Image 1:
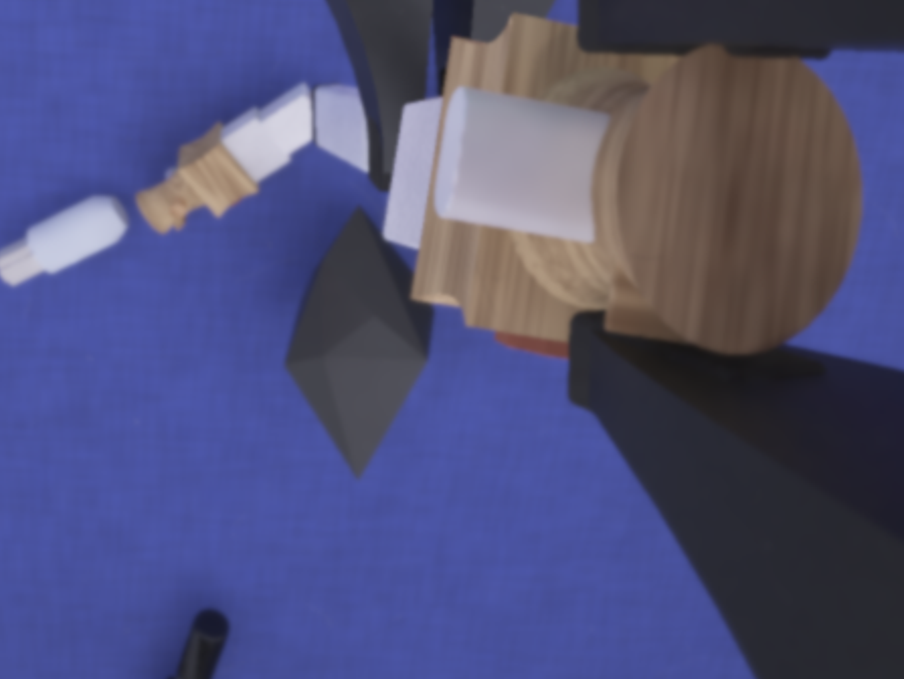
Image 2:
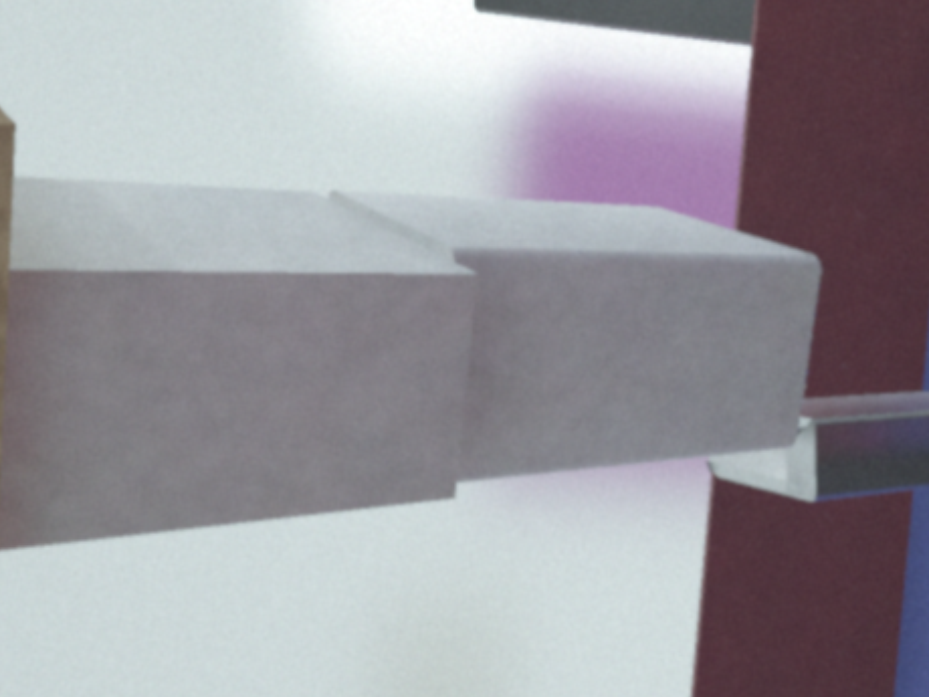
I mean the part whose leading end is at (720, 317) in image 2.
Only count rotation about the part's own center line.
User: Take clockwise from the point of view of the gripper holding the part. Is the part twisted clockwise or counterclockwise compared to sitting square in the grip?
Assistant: clockwise
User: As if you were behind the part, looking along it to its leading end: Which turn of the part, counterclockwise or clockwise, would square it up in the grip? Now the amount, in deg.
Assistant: counterclockwise, 9 deg
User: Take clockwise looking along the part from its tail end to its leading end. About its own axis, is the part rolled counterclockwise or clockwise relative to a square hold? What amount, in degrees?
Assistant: clockwise, 9 deg
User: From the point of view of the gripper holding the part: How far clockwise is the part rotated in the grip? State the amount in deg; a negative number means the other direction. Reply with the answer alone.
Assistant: 9
